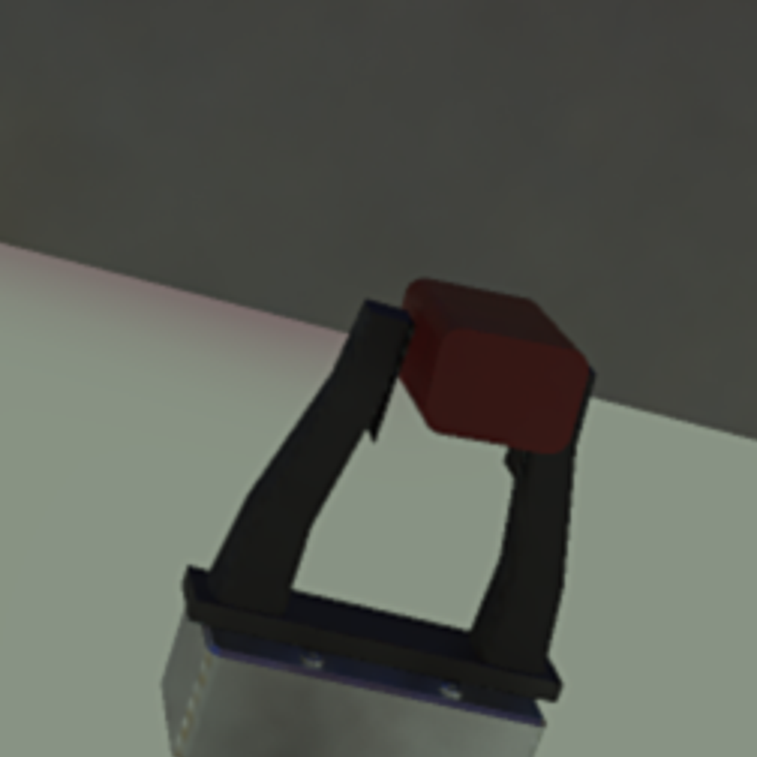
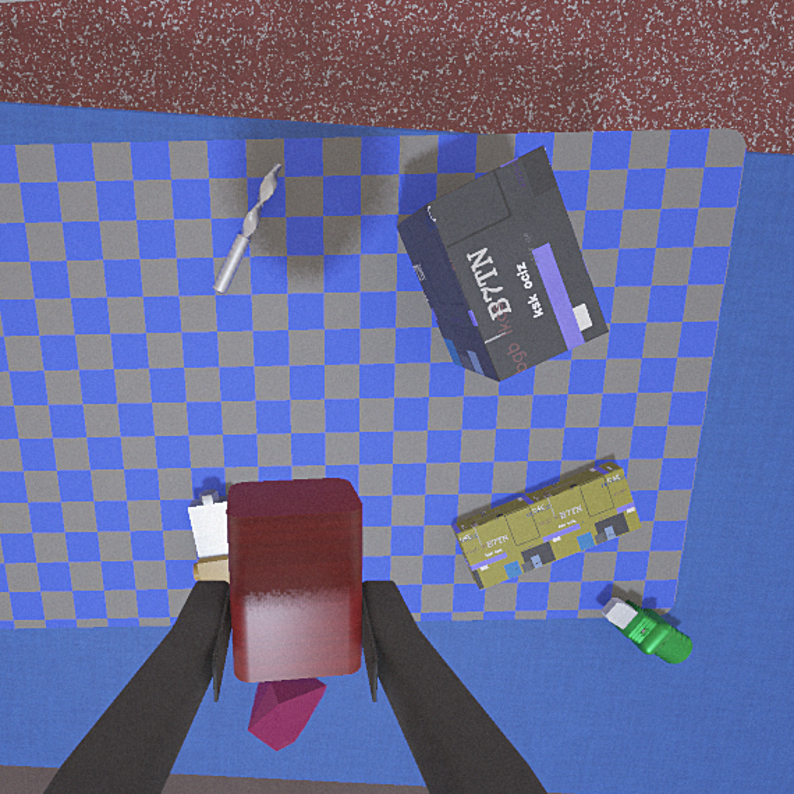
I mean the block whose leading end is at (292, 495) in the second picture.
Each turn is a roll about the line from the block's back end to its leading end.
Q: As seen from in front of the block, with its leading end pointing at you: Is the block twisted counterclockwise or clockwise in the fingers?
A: counterclockwise
